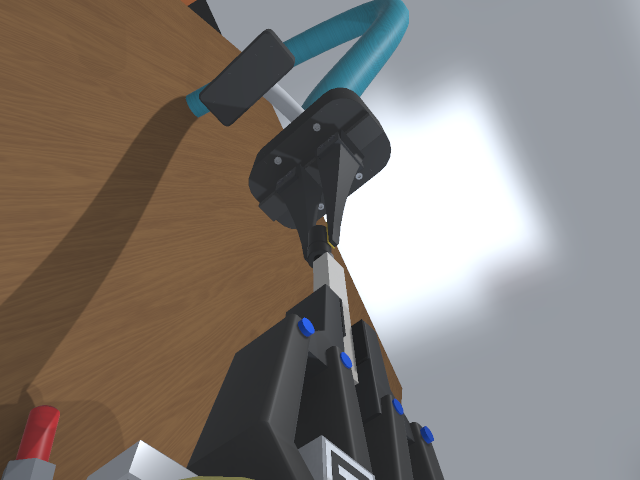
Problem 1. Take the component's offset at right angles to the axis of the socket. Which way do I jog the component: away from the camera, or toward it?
away

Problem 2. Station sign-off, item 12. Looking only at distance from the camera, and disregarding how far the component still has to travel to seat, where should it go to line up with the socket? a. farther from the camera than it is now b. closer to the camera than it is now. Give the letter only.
a

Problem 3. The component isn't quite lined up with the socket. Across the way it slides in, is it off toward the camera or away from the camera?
toward

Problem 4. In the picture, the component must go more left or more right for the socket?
More left

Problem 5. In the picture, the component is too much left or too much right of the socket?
Too much right
